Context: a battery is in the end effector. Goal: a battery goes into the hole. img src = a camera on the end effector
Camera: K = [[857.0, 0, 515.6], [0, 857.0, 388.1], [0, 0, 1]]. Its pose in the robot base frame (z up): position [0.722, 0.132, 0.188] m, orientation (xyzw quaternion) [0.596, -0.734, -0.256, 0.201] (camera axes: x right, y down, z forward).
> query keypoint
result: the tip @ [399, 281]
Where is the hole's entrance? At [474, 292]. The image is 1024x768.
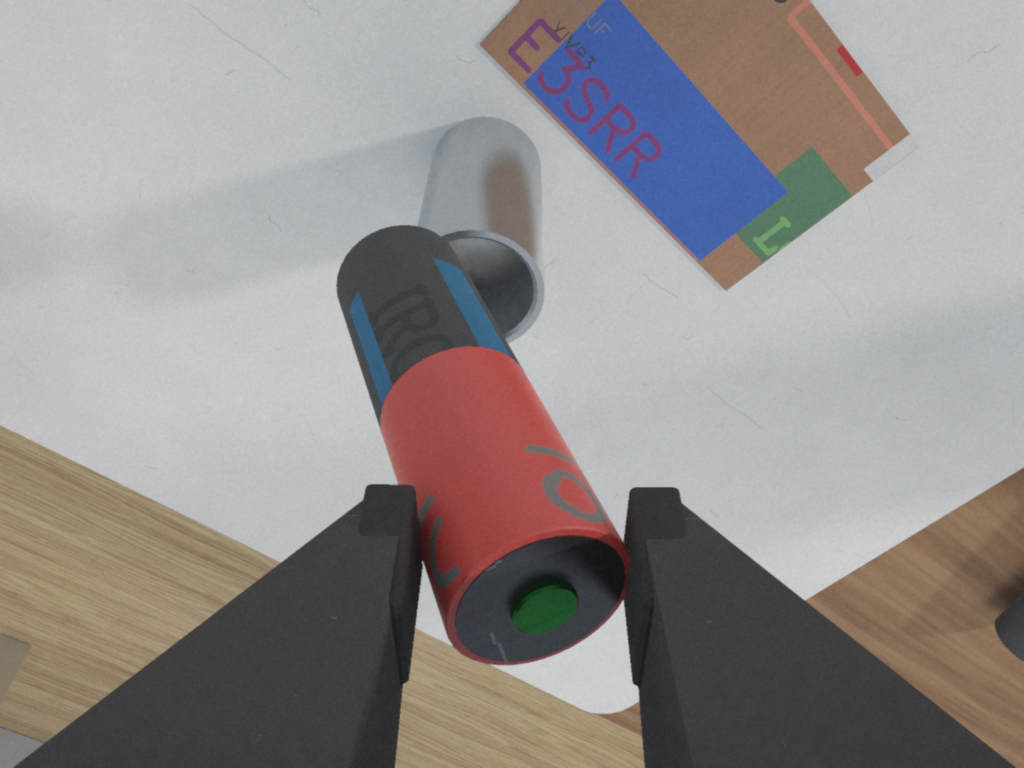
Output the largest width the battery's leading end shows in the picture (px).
126
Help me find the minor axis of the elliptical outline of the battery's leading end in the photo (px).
109
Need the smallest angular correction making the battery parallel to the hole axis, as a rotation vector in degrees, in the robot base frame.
[-19, 3, 0]
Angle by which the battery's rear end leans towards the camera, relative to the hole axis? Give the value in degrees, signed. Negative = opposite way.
4
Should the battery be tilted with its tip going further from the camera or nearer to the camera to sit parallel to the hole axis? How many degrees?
4° nearer
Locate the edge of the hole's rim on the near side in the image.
[484, 241]
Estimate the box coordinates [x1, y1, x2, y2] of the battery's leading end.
[336, 223, 459, 335]
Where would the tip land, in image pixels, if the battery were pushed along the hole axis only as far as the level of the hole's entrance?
[406, 249]
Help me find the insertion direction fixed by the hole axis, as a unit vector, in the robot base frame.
[0.00, 0.00, -1.00]
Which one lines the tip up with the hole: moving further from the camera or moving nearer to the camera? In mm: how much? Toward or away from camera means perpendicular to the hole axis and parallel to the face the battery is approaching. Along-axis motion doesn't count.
6.6 mm further
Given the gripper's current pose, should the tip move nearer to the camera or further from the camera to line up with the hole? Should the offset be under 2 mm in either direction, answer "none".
further
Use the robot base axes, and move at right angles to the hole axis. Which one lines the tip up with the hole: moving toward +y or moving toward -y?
-y
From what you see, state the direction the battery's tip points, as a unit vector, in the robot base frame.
[0.06, 0.32, -0.94]
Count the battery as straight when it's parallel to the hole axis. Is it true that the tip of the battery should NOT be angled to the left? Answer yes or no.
yes
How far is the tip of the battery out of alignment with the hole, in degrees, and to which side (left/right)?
19 degrees, left
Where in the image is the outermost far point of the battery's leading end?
[394, 335]
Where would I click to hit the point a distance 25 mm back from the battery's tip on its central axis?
[436, 364]
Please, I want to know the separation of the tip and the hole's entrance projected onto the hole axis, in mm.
11.3
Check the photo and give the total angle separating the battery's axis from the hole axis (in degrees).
19
